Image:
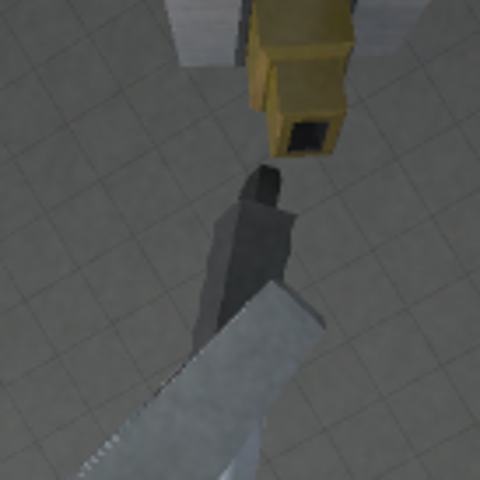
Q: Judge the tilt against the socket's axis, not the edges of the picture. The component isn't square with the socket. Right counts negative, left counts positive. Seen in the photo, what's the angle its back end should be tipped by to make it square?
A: -15°

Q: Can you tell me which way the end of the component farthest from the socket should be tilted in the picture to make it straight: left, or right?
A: Right

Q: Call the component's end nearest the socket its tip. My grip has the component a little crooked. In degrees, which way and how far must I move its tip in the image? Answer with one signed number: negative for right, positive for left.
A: 15°

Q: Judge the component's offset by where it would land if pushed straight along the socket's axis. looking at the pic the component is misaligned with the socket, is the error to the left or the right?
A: to the left

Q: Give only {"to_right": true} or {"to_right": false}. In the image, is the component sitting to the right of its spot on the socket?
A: {"to_right": false}

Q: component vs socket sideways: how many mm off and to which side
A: 5.4 mm, left

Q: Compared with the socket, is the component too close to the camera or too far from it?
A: Too far

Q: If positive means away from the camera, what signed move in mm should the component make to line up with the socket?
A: -3.7 mm
